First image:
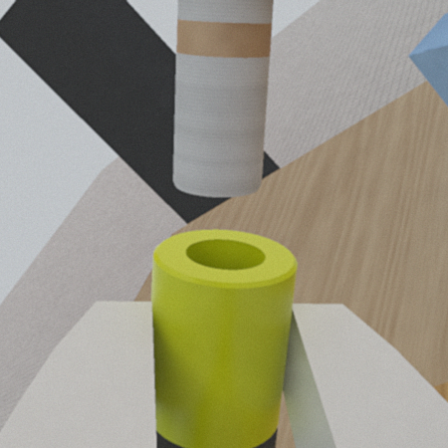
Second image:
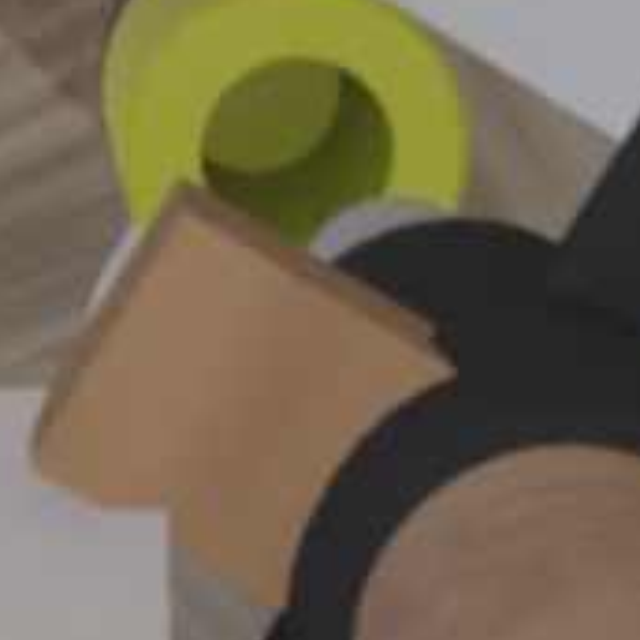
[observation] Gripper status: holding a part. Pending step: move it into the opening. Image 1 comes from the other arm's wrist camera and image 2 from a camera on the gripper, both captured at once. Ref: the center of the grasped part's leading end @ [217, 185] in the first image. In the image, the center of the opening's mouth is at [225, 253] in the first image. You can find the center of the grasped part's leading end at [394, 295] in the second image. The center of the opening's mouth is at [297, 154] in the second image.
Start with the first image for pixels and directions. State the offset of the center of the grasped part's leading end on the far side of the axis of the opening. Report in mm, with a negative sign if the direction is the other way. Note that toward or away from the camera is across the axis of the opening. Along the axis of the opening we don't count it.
-5
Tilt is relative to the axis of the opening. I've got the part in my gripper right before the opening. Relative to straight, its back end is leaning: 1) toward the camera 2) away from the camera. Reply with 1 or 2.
2
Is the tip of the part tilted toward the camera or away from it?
toward
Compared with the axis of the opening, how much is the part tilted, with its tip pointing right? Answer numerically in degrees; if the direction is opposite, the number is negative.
1
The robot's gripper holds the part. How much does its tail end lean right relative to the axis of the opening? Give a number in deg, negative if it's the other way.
-1
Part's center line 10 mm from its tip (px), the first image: [222, 76]
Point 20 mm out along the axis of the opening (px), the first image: [240, 57]
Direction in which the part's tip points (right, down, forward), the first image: [-0.04, 0.94, 0.33]
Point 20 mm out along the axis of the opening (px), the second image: [361, 254]
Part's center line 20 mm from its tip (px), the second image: [461, 436]
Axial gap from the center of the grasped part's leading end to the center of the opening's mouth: 9 mm
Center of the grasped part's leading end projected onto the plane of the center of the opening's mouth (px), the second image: [364, 248]
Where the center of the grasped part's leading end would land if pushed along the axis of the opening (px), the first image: [211, 271]
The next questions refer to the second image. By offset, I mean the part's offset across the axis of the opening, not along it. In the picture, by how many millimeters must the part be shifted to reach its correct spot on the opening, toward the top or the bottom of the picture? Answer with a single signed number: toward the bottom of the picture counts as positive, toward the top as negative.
-4 mm
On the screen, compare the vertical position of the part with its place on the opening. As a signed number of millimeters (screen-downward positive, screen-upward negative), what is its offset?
+4 mm
